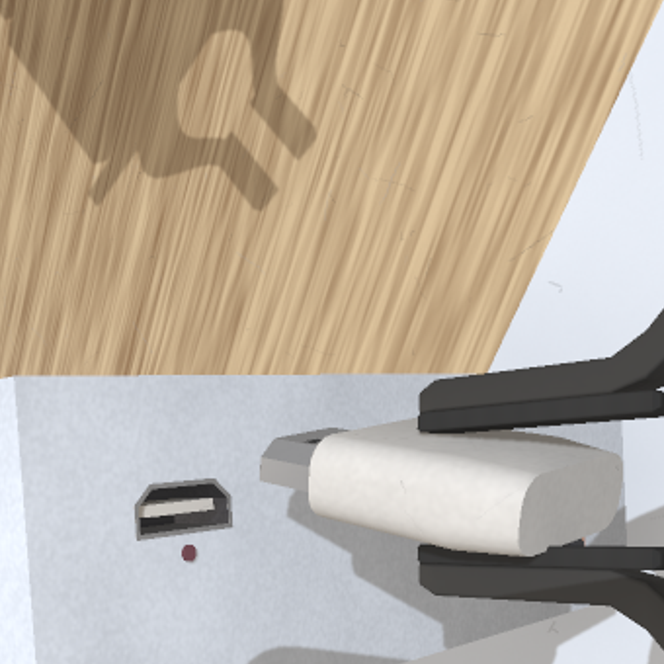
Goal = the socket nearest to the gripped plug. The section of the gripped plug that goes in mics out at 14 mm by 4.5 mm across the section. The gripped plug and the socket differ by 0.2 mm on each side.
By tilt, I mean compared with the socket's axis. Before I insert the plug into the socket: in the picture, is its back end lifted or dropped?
Dropped
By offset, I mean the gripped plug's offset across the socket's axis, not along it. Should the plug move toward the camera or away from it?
toward
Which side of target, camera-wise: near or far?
Far.
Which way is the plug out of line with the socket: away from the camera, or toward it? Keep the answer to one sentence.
It is out of line away from the camera.
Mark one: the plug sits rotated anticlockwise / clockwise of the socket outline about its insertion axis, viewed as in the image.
anticlockwise
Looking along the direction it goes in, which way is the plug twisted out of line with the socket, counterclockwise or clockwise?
It's twisted 5° counterclockwise out of line.
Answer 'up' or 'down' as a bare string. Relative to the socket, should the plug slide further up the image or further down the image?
down
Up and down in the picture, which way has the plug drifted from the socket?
Up
